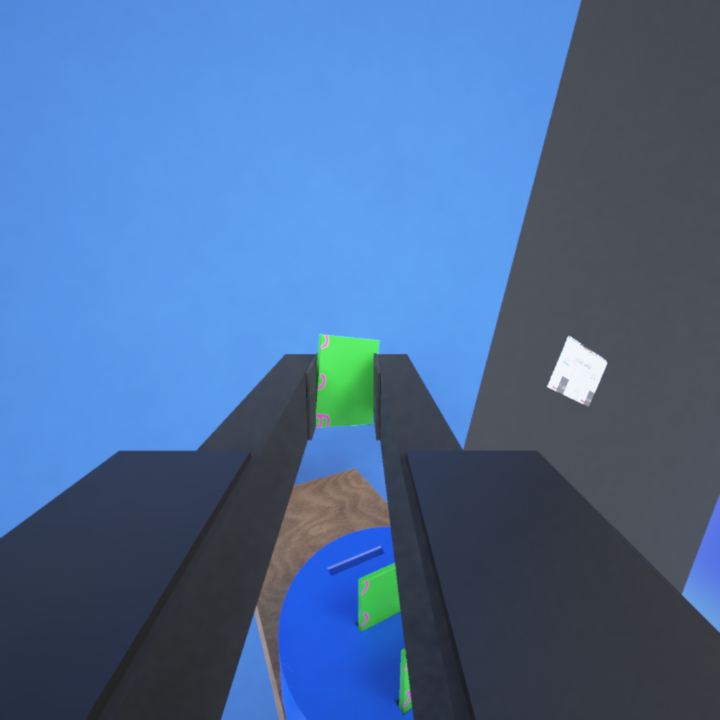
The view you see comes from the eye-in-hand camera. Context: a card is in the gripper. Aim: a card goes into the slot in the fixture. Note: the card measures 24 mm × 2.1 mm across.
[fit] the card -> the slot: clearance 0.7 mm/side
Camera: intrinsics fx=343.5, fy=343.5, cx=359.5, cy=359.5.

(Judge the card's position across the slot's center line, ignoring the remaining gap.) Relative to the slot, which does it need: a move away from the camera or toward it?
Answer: away
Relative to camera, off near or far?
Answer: Near
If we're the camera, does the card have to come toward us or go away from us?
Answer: away from us
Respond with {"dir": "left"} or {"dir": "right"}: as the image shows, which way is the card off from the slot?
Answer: {"dir": "left"}
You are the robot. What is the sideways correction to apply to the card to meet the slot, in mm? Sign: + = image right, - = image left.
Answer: +5.0 mm
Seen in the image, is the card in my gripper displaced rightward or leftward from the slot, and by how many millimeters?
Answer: Leftward, 5.0 mm
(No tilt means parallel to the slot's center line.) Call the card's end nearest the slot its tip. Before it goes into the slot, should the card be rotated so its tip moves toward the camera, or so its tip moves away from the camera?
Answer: It should be rotated so its tip moves away from the camera.
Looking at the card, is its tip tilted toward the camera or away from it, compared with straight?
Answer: toward
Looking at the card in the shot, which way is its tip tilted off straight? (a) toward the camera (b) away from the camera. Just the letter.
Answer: a
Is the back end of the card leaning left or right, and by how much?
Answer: Right, 4.9°
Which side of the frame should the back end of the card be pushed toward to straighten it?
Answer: Left
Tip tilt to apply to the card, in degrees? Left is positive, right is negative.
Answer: -4.9°
